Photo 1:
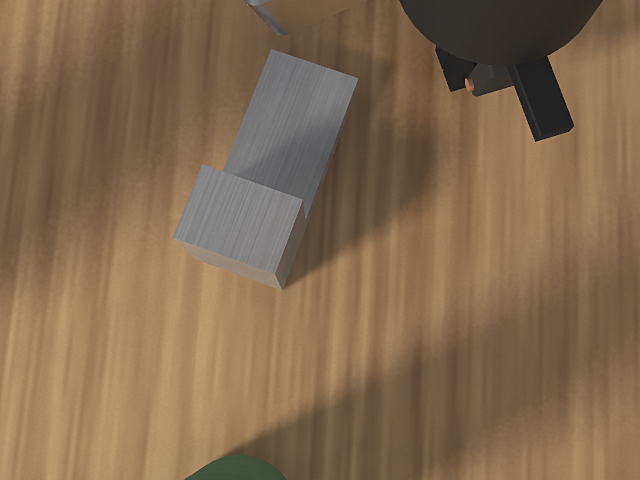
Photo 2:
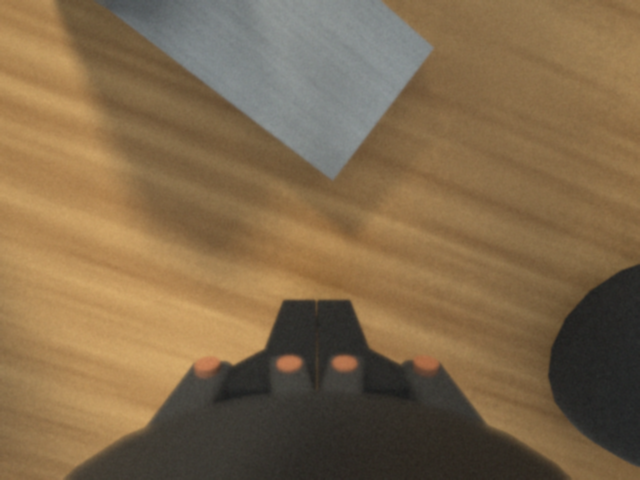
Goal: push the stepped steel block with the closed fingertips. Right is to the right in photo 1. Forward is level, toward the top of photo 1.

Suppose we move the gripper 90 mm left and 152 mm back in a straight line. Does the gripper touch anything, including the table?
Yes.
